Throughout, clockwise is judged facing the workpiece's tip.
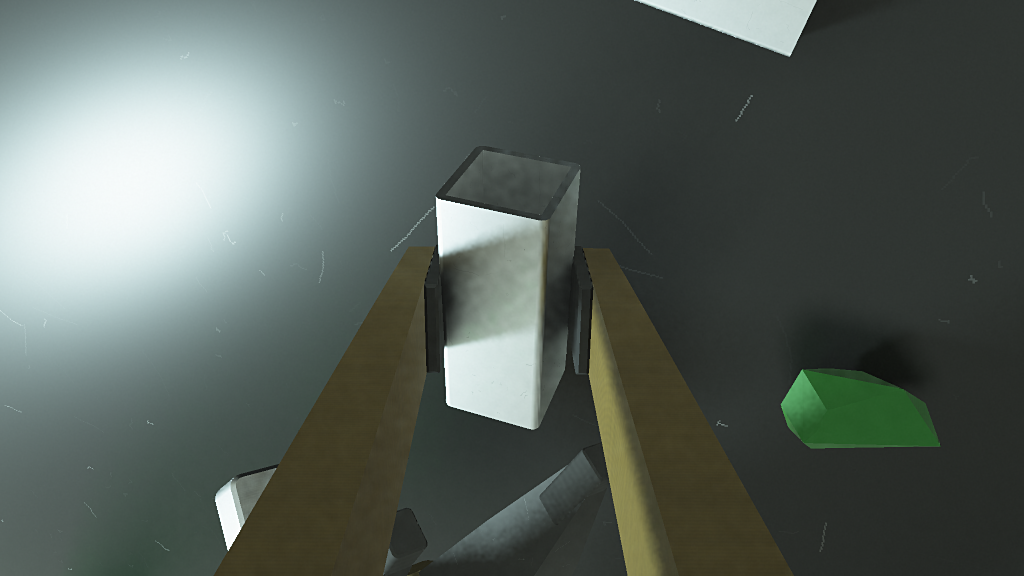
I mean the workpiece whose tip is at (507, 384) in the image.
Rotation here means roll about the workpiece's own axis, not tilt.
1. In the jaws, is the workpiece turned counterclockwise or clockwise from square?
counterclockwise
